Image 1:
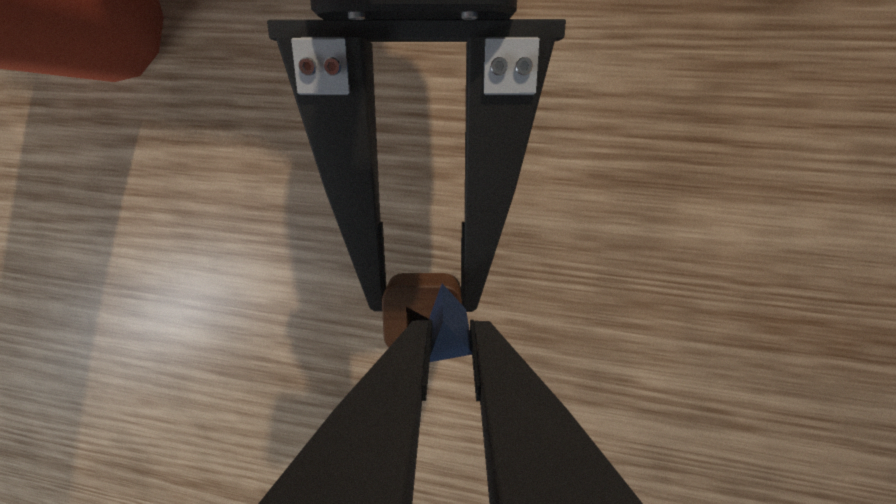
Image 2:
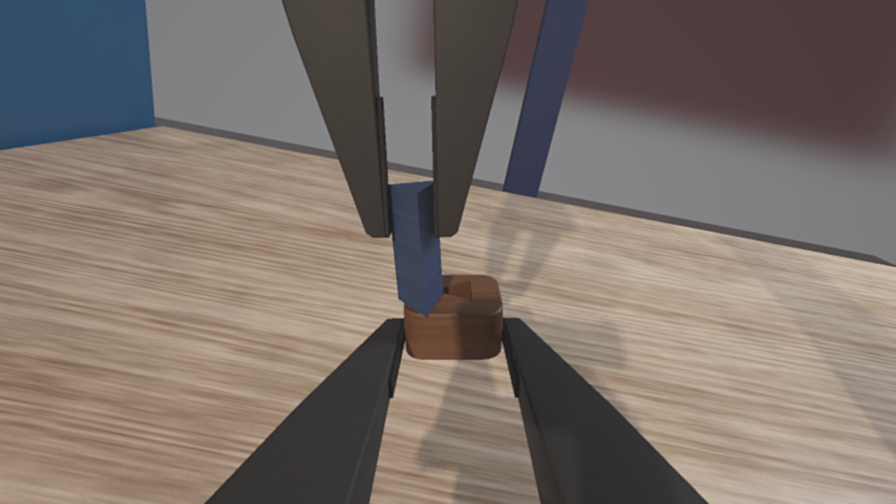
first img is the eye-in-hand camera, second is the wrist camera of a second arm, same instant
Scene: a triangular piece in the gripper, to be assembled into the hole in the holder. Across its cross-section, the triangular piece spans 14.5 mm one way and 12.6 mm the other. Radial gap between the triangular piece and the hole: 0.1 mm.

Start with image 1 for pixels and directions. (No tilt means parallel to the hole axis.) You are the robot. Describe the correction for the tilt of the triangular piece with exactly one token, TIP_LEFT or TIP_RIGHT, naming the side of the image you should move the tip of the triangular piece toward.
TIP_RIGHT

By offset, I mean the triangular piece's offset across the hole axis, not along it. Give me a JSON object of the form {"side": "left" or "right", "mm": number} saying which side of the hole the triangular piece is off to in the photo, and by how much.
{"side": "right", "mm": 10.2}

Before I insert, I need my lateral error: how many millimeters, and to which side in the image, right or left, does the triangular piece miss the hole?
10.2 mm, right

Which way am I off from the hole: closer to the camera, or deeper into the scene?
Closer to the camera.

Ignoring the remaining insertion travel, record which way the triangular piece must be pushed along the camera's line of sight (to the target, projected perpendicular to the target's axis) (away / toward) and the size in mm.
Away, 10.4 mm

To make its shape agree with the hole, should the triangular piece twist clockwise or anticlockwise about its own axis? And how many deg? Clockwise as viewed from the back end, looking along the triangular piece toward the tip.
19° anticlockwise

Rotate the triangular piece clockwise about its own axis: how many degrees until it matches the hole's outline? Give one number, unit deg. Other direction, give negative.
-19
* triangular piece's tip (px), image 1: (445, 302)
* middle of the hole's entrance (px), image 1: (417, 324)
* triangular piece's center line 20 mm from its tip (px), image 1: (447, 323)
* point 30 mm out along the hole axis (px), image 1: (410, 362)
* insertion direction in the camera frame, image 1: [0.01, -0.26, 0.96]
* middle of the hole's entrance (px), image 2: (458, 290)
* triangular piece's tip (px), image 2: (422, 302)
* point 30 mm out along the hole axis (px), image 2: (458, 202)
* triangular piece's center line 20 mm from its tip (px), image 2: (417, 243)
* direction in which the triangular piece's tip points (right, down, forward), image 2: [0.04, 0.92, 0.40]
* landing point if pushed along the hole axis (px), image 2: (422, 303)
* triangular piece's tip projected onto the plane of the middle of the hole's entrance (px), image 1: (446, 302)

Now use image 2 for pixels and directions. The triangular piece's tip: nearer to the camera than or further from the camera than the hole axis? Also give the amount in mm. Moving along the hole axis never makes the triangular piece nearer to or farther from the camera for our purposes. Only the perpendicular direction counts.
8.8 mm nearer

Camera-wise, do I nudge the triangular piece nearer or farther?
farther
